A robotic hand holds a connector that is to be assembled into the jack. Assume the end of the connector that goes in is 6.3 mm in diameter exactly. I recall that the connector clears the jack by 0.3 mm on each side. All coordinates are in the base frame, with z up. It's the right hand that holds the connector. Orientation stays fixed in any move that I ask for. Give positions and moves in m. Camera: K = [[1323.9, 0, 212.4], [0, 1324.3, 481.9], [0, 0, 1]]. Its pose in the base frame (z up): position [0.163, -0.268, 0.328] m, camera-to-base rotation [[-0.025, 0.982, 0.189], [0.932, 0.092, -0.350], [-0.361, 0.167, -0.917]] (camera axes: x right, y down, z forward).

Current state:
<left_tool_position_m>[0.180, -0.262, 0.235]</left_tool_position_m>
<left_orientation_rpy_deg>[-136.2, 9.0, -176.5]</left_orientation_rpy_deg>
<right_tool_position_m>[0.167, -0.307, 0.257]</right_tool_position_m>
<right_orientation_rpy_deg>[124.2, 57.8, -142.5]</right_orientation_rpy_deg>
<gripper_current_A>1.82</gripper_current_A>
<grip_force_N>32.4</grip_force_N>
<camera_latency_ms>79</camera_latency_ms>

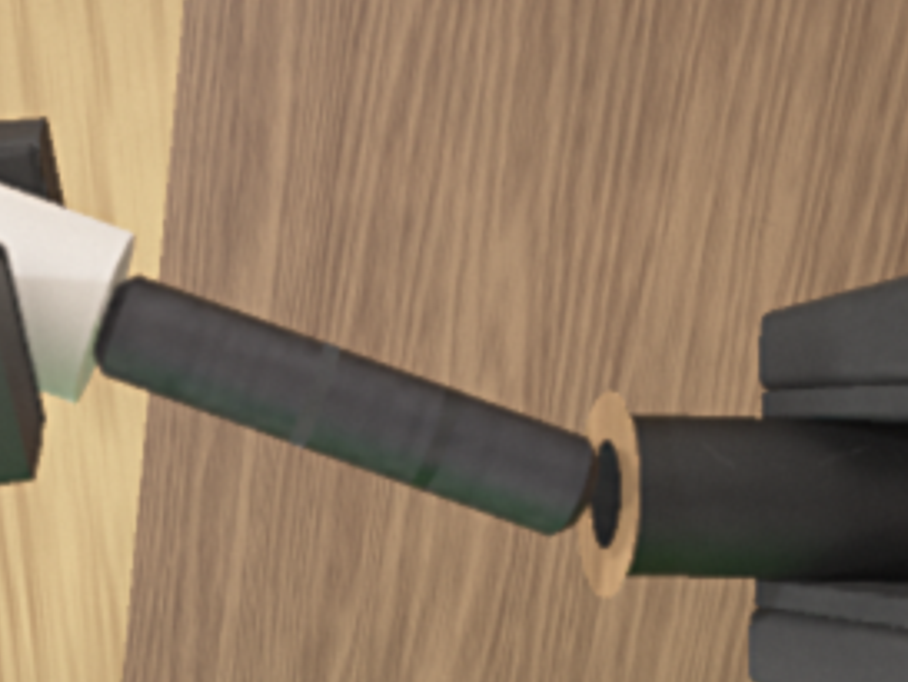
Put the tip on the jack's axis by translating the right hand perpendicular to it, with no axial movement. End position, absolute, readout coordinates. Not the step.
[0.168, -0.308, 0.253]
